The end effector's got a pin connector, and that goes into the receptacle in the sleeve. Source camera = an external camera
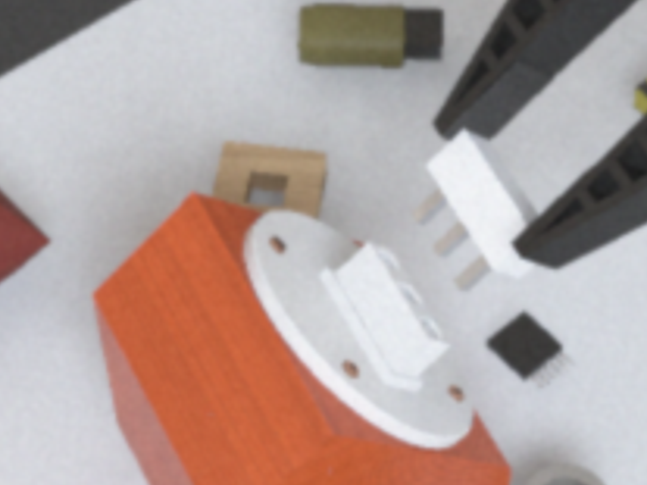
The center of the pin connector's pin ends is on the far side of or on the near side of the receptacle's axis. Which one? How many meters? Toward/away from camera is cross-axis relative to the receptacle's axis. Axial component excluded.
Unclear from this view: probably between 0.0130 m to the near side and 0.0020 m to the near side. A closer look or another angle would help.
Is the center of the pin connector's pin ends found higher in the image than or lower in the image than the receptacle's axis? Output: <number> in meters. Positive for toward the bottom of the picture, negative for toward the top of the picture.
-0.0025
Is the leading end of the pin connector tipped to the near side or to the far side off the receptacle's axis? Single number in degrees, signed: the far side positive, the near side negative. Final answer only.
-1.3
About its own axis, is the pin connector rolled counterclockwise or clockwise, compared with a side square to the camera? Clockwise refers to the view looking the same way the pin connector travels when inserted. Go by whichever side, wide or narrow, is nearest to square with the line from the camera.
Clockwise
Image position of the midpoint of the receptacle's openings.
(409, 292)
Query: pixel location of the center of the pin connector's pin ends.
(438, 252)
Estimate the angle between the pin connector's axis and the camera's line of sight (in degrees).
71.9
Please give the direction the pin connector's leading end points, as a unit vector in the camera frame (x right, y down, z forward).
[-0.70, 0.65, 0.29]
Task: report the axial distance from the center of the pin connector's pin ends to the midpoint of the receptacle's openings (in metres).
0.0154
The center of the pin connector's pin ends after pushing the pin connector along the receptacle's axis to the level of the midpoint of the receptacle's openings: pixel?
(399, 289)
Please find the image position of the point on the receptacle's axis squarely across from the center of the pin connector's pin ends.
(448, 255)
